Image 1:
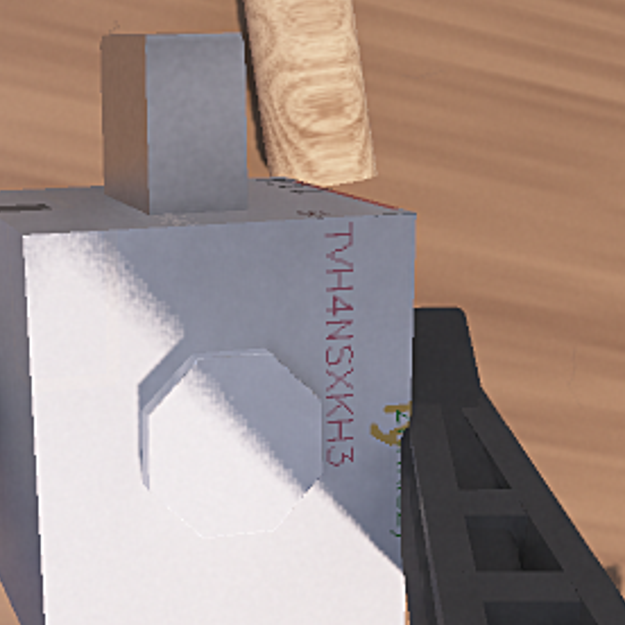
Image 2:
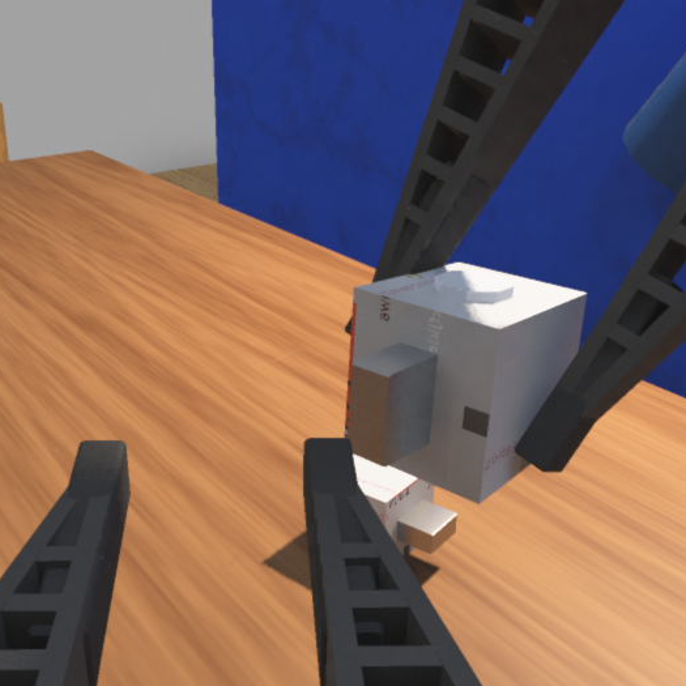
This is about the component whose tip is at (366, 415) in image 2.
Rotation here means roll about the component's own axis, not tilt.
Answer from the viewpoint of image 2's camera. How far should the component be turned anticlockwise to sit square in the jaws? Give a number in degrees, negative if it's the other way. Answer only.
-17
